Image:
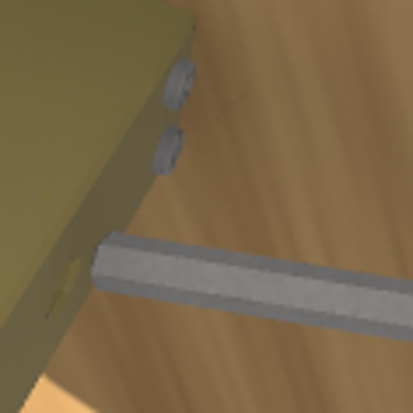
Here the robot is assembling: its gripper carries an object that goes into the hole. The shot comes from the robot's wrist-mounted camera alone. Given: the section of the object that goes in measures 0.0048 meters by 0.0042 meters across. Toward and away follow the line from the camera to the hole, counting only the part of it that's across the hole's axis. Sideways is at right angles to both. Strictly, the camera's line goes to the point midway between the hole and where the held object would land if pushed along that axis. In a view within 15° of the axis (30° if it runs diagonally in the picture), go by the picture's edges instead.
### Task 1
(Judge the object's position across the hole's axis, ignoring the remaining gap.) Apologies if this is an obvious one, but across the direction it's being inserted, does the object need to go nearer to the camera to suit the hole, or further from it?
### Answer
nearer

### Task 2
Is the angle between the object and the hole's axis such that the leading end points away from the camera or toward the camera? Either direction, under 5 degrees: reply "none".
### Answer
away

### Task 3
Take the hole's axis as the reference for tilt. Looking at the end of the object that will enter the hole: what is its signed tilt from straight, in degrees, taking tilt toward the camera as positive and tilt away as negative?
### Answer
-9°

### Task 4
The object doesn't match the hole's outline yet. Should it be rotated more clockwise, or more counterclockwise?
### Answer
It should be rotated more counterclockwise.

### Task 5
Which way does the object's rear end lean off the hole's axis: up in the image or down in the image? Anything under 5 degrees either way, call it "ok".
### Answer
up

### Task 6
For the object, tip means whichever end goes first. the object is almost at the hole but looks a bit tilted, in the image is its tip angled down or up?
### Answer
its tip is angled down.
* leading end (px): [100, 259]
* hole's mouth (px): [64, 285]
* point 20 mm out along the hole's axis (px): [297, 355]
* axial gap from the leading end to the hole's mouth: 1.5 mm
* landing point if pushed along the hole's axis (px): [83, 254]
